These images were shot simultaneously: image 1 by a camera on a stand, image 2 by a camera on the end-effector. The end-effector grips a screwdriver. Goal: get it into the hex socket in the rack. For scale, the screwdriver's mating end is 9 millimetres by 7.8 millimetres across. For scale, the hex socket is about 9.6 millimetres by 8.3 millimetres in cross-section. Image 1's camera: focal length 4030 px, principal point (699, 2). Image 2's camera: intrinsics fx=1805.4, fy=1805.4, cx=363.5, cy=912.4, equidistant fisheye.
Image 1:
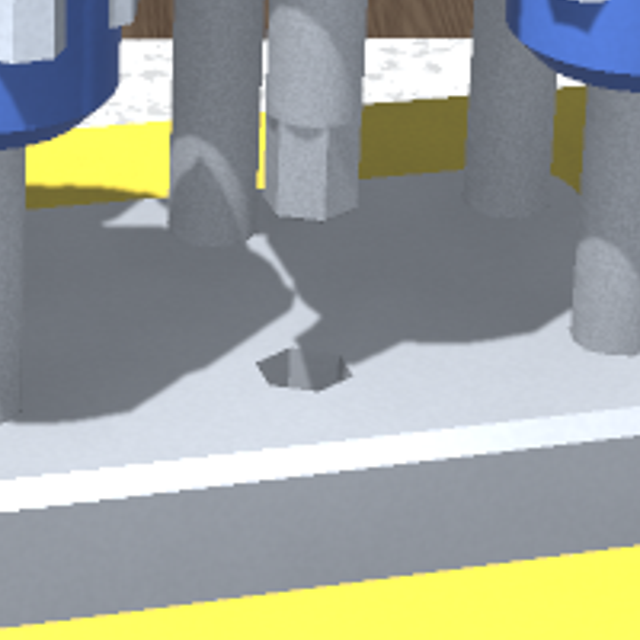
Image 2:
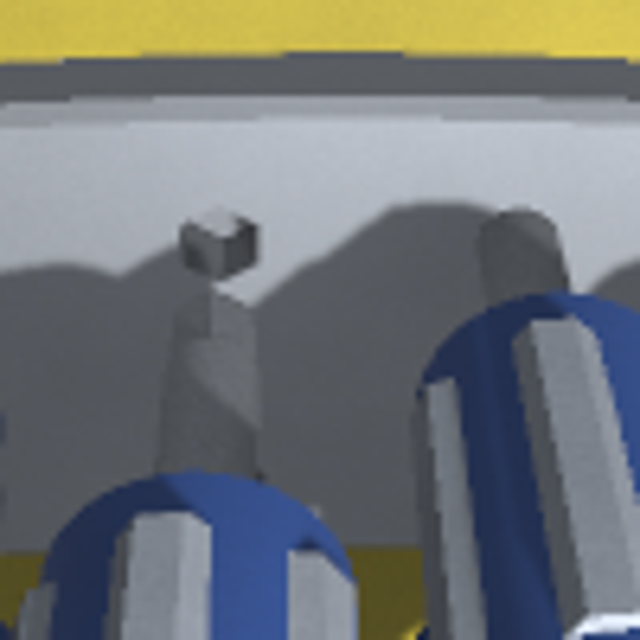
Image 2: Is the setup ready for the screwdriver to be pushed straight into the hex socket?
Yes. It's lined up and straight, so guide it straight in.
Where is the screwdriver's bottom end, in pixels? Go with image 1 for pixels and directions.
(309, 206)
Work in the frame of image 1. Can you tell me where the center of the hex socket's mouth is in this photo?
(304, 369)
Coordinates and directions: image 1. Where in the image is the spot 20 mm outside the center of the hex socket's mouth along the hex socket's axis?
(312, 177)
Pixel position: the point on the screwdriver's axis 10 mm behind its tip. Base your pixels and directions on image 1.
(313, 108)
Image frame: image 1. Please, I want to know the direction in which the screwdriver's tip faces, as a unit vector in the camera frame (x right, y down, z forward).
[-0.07, 0.93, 0.36]
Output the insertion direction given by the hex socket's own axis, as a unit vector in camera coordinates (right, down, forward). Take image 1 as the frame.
[-0.07, 0.93, 0.36]
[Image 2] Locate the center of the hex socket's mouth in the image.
(219, 244)
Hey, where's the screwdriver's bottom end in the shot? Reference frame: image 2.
(215, 324)
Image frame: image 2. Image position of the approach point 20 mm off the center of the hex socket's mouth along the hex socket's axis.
(212, 339)
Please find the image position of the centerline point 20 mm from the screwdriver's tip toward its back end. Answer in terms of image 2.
(207, 436)
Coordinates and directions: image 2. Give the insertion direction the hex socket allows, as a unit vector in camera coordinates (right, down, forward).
[-0.03, -0.76, 0.65]
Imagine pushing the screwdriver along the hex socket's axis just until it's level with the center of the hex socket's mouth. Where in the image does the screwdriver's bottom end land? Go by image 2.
(221, 245)
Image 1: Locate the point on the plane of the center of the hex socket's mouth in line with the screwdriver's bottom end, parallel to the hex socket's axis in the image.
(302, 369)
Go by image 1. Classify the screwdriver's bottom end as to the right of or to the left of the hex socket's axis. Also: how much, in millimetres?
0 mm
